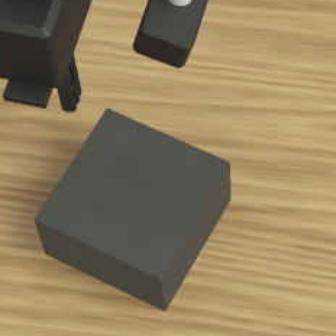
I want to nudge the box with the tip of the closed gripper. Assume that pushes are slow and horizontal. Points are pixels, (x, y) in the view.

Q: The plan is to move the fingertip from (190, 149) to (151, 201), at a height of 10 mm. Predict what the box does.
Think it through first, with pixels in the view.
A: In the view, it goes mostly down.
The center of mass is at (135, 209). Projected to the push's height, it's at (137, 219).
The push's line passes through the center of mass.
Pushing down, through the center of mass, slides it with almost no turn.
Answer: It slides along with almost no turn.
